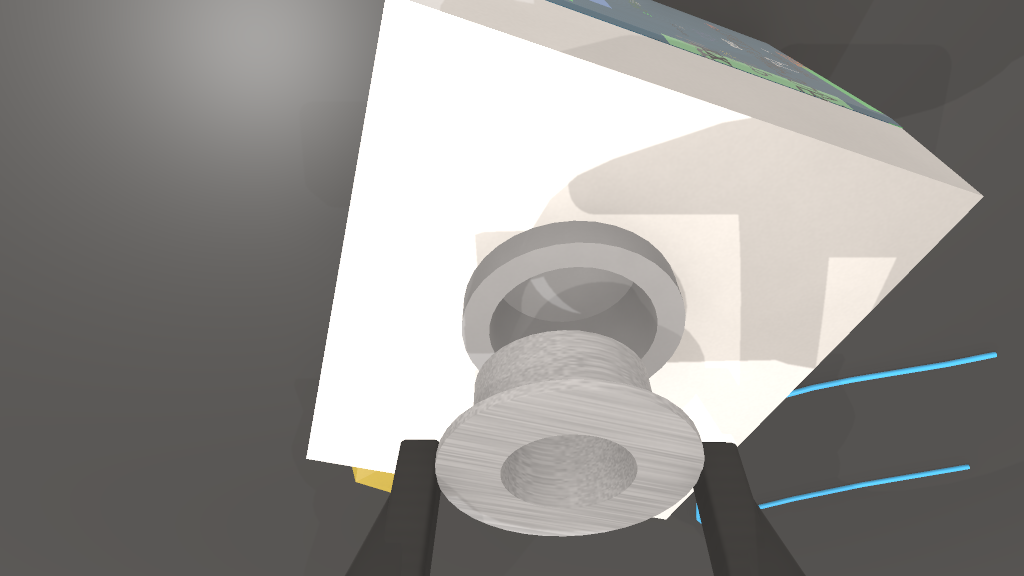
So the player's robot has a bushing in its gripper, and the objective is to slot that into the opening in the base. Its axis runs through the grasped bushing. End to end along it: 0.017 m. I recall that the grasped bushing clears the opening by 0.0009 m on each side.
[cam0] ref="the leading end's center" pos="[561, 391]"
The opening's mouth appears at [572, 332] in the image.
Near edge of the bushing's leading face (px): [553, 330]
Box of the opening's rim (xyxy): [489, 267, 657, 387]
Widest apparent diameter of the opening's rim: 168 px
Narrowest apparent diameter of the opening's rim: 119 px
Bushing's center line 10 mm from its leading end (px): [565, 436]
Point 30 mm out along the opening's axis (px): [588, 461]
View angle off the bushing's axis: 52°
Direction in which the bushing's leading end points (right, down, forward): [-0.01, -0.66, 0.75]
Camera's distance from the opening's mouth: 11.9 cm
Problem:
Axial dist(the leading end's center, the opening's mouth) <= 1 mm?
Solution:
No
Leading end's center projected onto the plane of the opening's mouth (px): [556, 336]
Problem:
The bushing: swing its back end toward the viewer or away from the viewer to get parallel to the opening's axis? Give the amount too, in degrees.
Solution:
Toward, 1°
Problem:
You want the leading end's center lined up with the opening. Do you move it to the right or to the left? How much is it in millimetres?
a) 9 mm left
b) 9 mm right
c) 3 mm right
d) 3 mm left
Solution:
c
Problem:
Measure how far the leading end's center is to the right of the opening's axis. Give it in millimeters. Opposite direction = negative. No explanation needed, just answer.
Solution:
-3
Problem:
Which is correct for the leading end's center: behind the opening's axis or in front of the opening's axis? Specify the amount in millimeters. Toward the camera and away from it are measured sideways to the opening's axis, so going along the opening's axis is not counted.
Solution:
Behind, 1 mm
